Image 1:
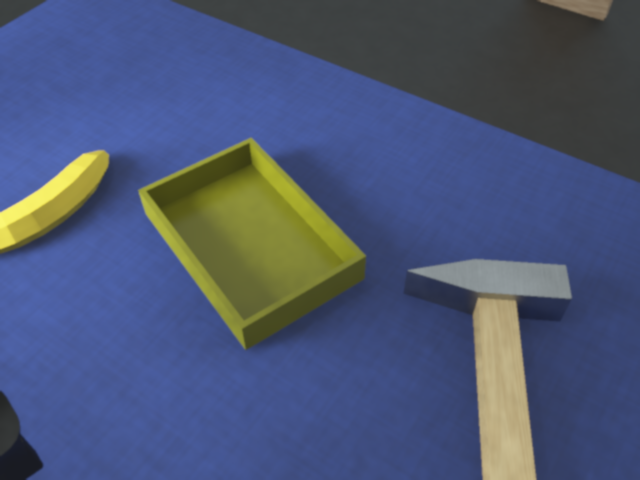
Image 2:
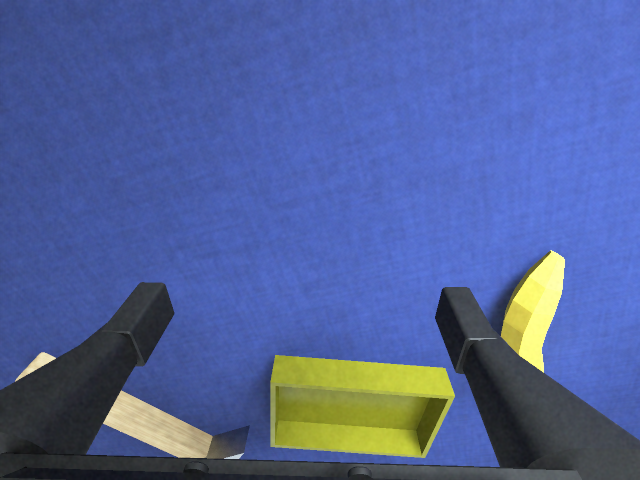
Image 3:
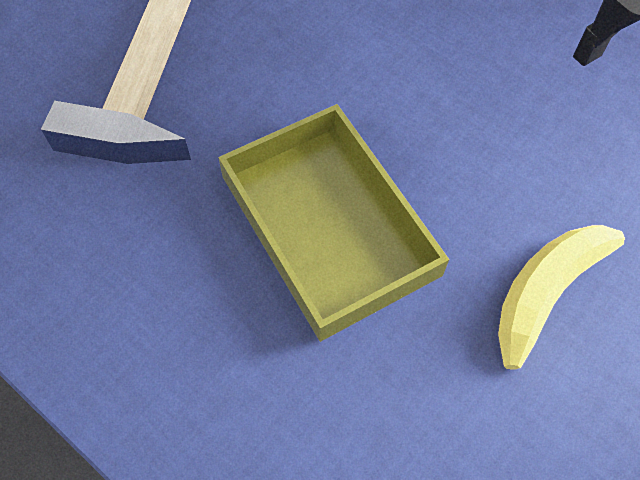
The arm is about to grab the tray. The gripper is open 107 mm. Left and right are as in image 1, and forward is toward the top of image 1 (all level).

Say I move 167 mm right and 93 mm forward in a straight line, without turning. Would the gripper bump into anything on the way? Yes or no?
No
